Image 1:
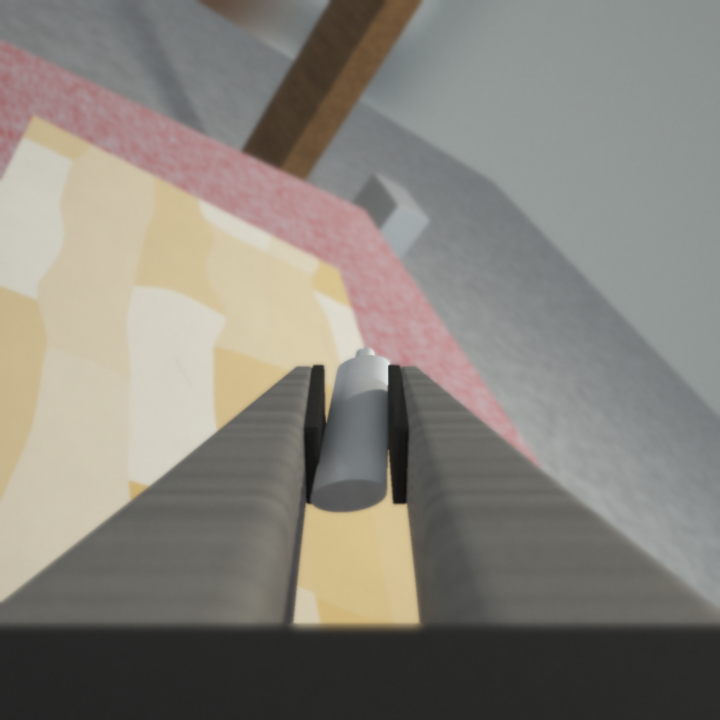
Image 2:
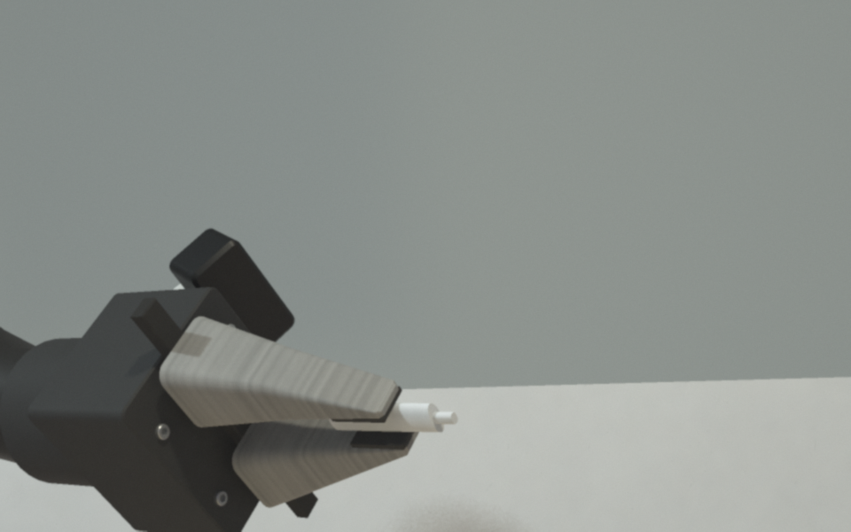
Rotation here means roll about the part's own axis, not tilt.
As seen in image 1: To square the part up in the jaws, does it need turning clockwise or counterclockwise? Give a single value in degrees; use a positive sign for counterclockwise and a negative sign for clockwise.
-11
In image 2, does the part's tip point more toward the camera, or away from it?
toward
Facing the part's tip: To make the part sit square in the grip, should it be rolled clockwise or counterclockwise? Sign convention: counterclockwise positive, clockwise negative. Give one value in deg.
11
